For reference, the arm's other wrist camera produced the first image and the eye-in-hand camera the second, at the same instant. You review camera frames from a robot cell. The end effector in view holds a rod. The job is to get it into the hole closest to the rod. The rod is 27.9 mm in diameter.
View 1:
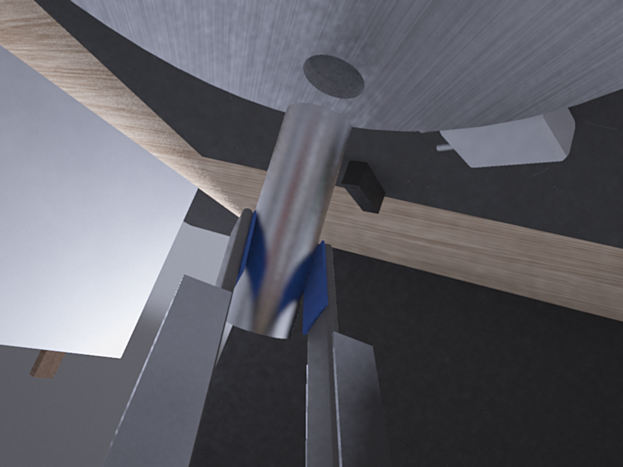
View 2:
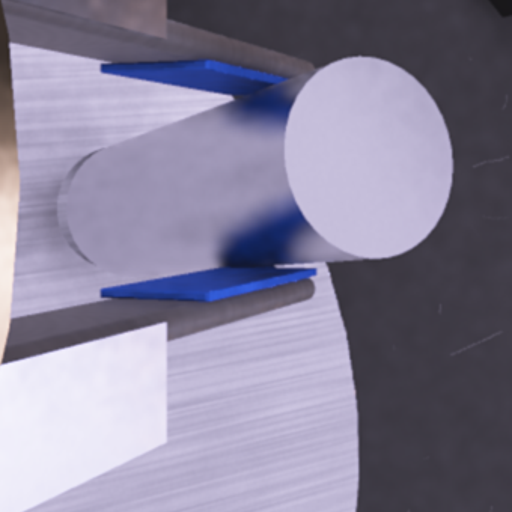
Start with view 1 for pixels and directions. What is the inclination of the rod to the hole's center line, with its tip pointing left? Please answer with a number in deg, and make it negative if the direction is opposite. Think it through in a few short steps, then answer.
Tip at [319, 119]
50 mm back along its center line: [284, 235]
If it were straight, that would be at [274, 229]
The difference has a component of 11.1 px right
At about 2.55 px/mm, that's 11.1 / 2.55 = 4.4 mm
Its back end leans asin(4.4 / 50) = 5° that way, so its tip points left
Final answer: +5
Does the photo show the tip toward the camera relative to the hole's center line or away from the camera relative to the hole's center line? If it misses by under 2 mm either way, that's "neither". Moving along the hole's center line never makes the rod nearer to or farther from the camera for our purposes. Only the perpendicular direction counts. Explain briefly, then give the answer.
View 1: tip at [319, 119], hole at [333, 78]
View 2: tip at [134, 209], hole at [121, 207]
Let g be the gap along the axis, d the offset away from view 1's camera, and s the offset to the right in view 1
s ≈ 0.8 mm
In view 1 it looks 16.9 mm out along the axis: 0.84 g + 0.55 d = 16.9
In view 2 it looks 2.6 mm out along the axis: 0.26 g + 0.93 d - 0.26 s = 2.6
Solving: g = 22.2 mm, d = -3.2 mm
Final answer: Toward
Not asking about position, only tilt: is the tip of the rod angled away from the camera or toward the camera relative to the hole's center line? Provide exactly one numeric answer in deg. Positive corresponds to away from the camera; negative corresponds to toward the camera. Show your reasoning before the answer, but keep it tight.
If it were straight, the rod would be seen about 62° from end-on
It's seen about 69° from end-on
Its back end leans 69 - 62 = 7° away from the camera, so its tip points toward the camera
Final answer: -7
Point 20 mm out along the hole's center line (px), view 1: [317, 117]
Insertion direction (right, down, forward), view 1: [0.34, -0.91, 0.22]
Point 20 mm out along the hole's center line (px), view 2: [146, 209]
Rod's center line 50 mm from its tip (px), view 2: [246, 184]
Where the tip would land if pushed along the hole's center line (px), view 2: [106, 206]
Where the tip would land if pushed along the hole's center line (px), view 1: [336, 74]
